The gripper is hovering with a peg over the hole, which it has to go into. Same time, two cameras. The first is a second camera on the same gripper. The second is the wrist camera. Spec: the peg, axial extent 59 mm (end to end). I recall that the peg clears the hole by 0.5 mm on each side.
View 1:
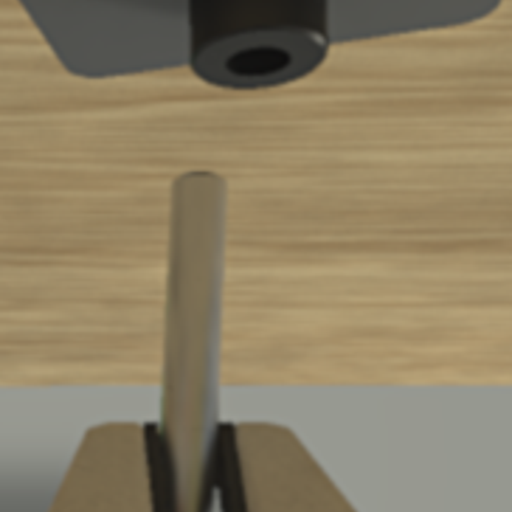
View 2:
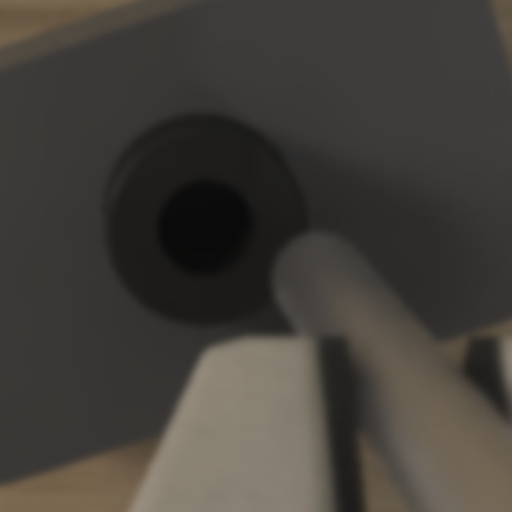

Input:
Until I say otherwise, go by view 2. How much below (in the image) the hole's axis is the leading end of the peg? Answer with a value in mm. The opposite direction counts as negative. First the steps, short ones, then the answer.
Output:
Leading end at [316, 275], hole at [205, 228]
Gap along the axis ≈ 13.3 mm
Pushed straight in, it lands at [297, 239]
Its miss has a component of 11.5 px toward the bottom of the picture
Scale that way ≈ 13.75 px/mm
Offset = 11.5 / 13.75 = 0.8 mm
Answer: +0.8
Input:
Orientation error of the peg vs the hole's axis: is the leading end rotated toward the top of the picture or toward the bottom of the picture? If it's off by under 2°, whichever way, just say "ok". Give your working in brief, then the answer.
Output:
Leading end at [316, 275]
30 mm back along its center line: [408, 400]
If it were straight, that would be at [376, 388]
The difference has a component of 12.6 px toward the bottom of the picture
At about 18.77 px/mm, that's 12.6 / 18.77 = 0.7 mm
Its tail end leans asin(0.7 / 30) = 1° that way, so its leading end points toward the top of the picture
Answer: ok
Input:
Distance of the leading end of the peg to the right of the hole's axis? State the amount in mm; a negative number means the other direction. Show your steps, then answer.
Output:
Leading end at [316, 275], hole at [205, 228]
Gap along the axis ≈ 13.3 mm
Pushed straight in, it lands at [297, 239]
Its miss has a component of 91.9 px to the right
Scale that way ≈ 13.9 px/mm
Offset = 91.9 / 13.9 = 6.6 mm
Answer: +6.6
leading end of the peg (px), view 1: [199, 180]
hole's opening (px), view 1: [258, 62]
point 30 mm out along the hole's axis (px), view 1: [262, 336]
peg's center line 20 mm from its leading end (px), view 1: [191, 365]
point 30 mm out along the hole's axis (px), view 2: [232, 317]
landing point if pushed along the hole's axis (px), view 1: [198, 58]
